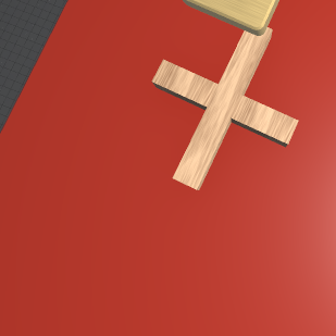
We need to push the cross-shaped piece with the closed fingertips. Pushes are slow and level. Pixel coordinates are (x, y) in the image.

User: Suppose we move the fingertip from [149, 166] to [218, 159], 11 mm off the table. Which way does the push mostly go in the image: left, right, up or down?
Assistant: right

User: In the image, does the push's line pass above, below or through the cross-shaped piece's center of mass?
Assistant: Below it

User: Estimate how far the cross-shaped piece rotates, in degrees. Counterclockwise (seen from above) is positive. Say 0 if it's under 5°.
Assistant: 25
